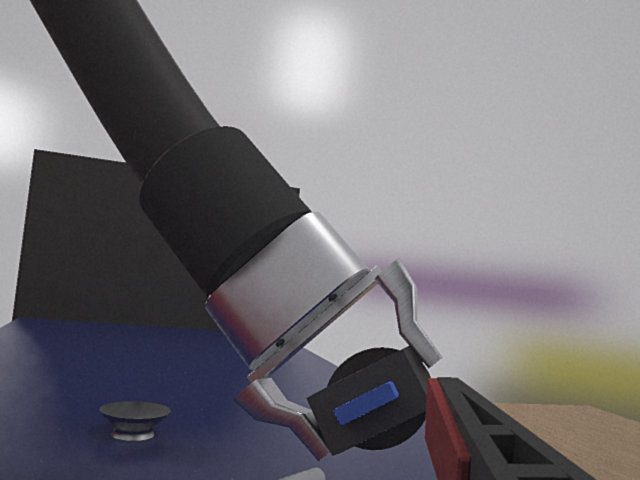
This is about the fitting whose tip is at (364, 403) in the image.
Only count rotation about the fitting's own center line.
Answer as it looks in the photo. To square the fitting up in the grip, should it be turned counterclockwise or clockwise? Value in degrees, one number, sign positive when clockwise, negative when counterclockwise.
-13
